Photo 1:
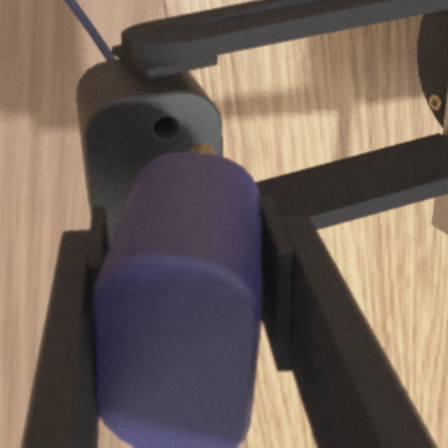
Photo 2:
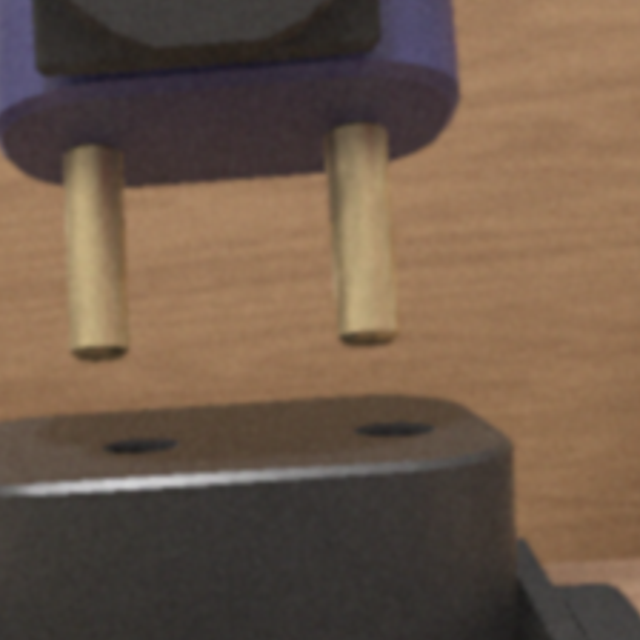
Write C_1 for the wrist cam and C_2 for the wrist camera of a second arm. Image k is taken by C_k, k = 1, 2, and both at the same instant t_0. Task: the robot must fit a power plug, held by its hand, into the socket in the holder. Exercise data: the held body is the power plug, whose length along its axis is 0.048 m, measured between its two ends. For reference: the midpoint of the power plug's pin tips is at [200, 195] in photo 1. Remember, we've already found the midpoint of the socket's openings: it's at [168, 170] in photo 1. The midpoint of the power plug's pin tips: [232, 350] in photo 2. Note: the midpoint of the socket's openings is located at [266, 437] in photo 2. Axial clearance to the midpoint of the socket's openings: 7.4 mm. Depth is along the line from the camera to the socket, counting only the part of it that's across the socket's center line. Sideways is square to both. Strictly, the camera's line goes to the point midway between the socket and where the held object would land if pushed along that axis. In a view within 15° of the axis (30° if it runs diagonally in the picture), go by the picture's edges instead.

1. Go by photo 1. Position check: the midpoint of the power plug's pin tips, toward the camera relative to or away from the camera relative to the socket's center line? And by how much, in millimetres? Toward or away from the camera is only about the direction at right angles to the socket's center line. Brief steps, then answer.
Photo 1: tip at [200, 195], socket at [168, 170]
Photo 2: tip at [232, 350], socket at [266, 437]
Let g be the gap along the axis, d the offset away from photo 1's camera, and s the offset to the right in photo 1
s ≈ 3.7 mm
In photo 1 it looks 7.0 mm out along the axis: 0.48 g + 0.88 d - 0.03 s = 7.0
In photo 2 it looks 6.3 mm out along the axis: 0.98 g - 0.08 d - 0.18 s = 6.3
Solving: g = 7.4 mm, d = 4.0 mm
Answer: 4.0 mm away
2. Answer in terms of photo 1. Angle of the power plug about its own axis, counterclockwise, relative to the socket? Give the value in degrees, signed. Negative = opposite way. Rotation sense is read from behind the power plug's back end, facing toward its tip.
-5
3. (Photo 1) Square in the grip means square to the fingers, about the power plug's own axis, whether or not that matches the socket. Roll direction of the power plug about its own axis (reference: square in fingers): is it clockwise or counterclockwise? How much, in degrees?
5 deg clockwise
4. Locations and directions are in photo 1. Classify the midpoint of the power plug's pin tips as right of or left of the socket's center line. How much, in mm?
3.7 mm right
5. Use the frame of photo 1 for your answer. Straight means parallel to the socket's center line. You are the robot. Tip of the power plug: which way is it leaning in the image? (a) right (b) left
a
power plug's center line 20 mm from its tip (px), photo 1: [191, 250]
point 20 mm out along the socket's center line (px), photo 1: [190, 220]
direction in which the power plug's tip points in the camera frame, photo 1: [0.23, -0.38, 0.90]
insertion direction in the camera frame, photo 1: [-0.09, -0.38, 0.92]
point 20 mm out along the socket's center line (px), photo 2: [251, 170]
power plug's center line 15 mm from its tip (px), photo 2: [222, 149]
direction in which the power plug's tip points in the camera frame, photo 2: [0.02, 0.98, -0.17]
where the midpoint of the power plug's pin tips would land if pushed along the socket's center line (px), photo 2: [238, 452]
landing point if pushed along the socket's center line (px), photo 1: [192, 178]
